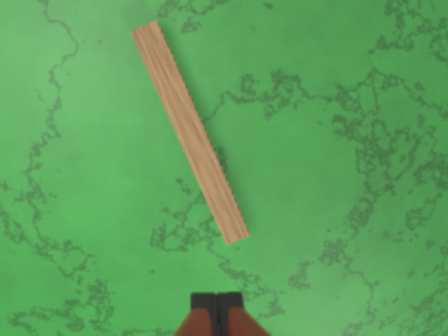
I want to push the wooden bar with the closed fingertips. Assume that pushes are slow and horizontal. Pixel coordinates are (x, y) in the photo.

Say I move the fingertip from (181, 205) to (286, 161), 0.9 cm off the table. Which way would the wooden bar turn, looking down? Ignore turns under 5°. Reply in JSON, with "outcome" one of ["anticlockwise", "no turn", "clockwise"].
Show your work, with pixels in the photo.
In the photo, it goes mostly right.
The center of mass is at (193, 137).
The push's line passes below the center of mass.
Pushing right, below the center of mass, turns it counterclockwise.
Answer: {"outcome": "anticlockwise"}
